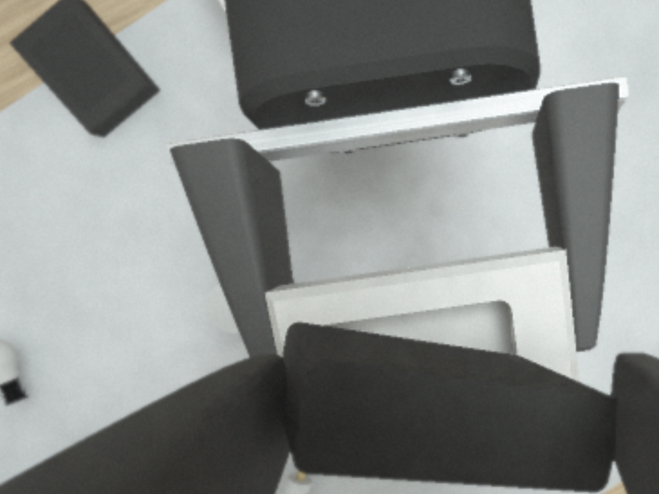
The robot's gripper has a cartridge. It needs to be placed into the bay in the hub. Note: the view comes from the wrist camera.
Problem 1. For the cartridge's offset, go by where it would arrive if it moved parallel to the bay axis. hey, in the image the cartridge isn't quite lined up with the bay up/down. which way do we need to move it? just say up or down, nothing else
up

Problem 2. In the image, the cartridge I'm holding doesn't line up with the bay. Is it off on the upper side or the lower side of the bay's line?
lower

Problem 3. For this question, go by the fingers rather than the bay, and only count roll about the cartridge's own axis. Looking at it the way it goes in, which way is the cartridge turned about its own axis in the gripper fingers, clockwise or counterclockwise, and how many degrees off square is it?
12° clockwise

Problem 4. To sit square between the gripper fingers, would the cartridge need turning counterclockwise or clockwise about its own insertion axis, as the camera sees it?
Counterclockwise

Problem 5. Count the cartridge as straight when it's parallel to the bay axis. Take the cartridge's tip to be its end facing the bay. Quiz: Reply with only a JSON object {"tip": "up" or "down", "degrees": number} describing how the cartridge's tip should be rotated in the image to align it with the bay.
{"tip": "up", "degrees": 2}

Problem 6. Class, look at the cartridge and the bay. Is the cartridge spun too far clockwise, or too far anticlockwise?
clockwise

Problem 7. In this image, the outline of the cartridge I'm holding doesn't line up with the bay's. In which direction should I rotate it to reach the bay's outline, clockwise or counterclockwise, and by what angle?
Counterclockwise, 20°.

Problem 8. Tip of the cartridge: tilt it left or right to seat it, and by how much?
Right by 19°

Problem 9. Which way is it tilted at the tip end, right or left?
left

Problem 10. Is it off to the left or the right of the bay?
right
